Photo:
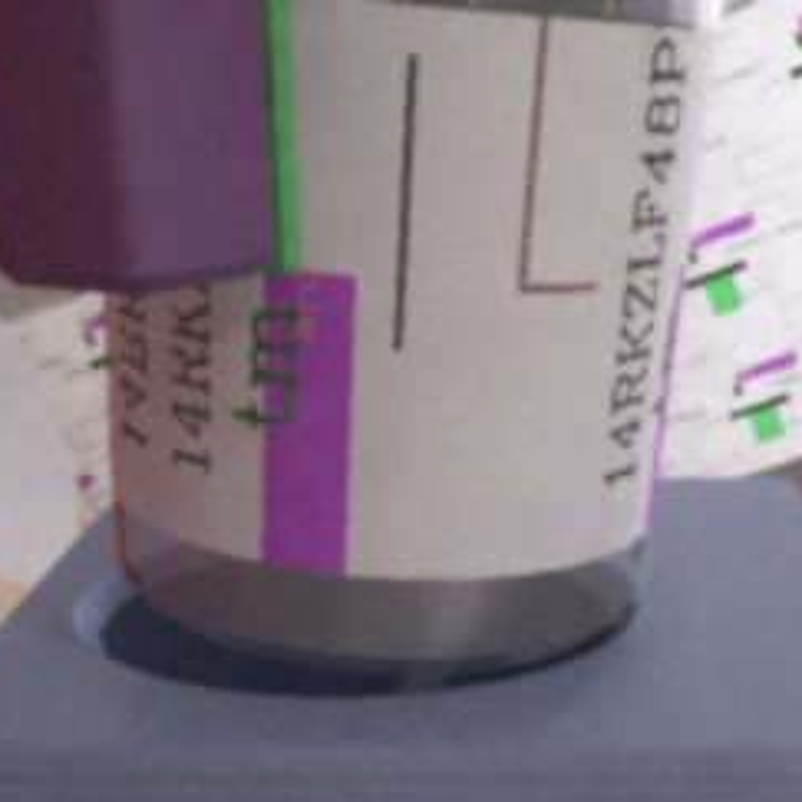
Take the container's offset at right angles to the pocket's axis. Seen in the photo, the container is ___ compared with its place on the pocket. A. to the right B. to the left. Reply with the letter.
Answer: A

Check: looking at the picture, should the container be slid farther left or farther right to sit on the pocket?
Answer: Farther left

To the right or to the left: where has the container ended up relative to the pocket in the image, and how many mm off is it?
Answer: To the right, 2 mm

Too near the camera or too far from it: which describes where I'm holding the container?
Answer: Too near the camera.

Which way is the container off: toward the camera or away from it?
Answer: Toward the camera, 5 mm.

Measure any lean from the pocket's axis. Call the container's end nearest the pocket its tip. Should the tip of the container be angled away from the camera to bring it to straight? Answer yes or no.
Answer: no

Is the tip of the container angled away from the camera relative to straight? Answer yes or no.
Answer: yes

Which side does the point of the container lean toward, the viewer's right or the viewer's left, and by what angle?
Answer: The viewer's left, 4°

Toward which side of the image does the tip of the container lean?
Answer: Left
